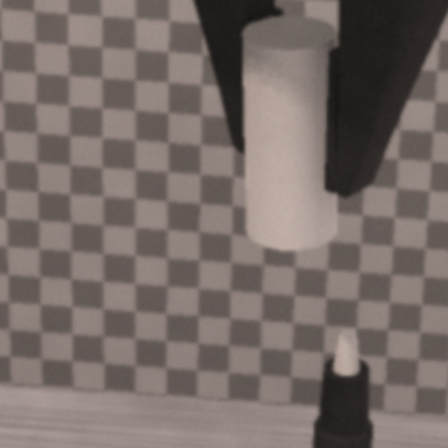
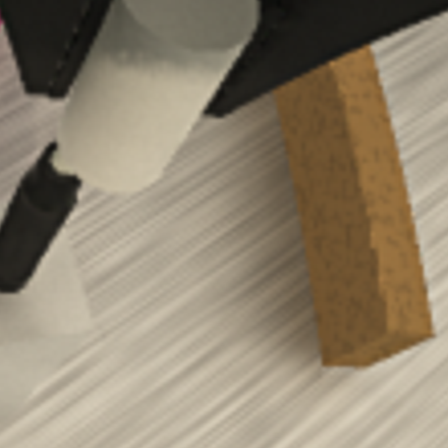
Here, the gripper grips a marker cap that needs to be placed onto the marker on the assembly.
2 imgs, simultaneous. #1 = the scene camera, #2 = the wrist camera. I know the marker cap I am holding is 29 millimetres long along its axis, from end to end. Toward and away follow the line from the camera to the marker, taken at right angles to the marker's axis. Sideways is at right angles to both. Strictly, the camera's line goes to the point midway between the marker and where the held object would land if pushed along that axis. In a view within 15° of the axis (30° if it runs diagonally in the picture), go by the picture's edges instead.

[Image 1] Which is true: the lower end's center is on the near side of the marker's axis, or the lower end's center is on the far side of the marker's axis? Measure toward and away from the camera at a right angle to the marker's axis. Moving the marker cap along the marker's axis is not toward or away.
Near side
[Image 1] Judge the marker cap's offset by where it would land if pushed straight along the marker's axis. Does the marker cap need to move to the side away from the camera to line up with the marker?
Yes
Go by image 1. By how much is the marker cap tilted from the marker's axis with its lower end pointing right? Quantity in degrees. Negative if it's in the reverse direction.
2
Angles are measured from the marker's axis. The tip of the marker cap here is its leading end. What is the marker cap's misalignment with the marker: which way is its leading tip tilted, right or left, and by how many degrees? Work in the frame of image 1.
Right, 2 degrees
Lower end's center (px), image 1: (292, 231)
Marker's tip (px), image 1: (348, 332)
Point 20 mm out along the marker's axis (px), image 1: (354, 210)
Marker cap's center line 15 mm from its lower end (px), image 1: (290, 132)
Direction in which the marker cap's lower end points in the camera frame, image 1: [-0.01, 0.92, 0.39]
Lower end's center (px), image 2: (112, 144)
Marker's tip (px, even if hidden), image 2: (76, 141)
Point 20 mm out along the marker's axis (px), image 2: (118, 64)
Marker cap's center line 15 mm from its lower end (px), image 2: (147, 75)
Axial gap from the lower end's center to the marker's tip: 20.2 mm
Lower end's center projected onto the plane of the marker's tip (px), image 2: (68, 214)
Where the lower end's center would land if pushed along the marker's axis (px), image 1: (287, 355)
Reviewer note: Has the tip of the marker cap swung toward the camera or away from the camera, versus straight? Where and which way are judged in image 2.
The tip has swung 2° away from the camera.
